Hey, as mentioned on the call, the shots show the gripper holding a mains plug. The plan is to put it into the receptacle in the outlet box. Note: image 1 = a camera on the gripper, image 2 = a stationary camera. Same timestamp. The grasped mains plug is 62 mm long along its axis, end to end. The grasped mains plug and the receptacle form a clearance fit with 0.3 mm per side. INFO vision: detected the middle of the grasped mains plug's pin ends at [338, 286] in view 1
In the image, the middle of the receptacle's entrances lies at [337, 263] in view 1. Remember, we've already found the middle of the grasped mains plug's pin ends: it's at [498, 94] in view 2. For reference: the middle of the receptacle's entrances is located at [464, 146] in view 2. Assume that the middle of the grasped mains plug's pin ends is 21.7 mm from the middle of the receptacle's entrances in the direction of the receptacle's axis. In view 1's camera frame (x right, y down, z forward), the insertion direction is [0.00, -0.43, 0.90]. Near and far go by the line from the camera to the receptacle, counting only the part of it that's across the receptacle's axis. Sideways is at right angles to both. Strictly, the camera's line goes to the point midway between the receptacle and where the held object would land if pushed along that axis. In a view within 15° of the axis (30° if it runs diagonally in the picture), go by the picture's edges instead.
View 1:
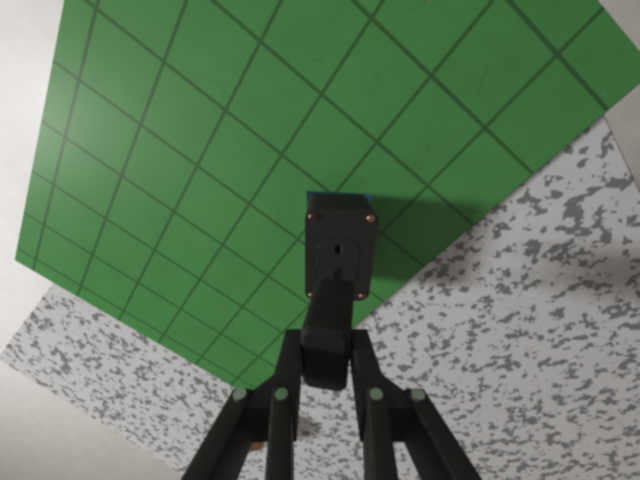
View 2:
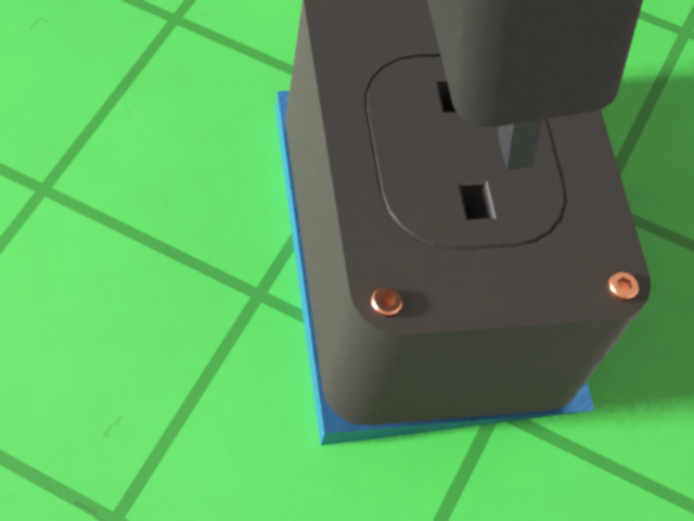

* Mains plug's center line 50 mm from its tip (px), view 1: [327, 343]
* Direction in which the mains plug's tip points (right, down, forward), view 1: [0.17, -0.42, 0.89]
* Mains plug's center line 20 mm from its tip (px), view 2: [509, 9]
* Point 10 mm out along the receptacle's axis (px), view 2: [477, 111]
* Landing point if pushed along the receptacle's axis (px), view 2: [468, 171]
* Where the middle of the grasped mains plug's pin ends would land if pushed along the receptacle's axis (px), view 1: [336, 269]

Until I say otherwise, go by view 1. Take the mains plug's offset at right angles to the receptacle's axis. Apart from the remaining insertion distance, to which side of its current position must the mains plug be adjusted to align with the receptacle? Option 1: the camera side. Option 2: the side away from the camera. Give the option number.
1

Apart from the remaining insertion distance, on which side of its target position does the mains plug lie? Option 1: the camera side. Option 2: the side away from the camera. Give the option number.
2

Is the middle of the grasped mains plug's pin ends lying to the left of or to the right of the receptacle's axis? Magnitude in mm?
Left, 1.1 mm

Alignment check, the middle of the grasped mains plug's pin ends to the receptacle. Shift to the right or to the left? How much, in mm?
Right, 1.1 mm

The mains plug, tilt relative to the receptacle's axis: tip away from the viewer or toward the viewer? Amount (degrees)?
Away, 1.2 degrees

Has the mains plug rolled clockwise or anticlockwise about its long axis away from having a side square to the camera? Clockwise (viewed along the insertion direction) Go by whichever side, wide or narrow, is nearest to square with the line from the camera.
Anticlockwise

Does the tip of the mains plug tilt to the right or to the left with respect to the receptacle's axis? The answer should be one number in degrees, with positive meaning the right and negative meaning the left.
+9.7

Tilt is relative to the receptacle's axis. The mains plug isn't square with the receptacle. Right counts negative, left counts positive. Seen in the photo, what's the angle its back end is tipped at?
9.7°
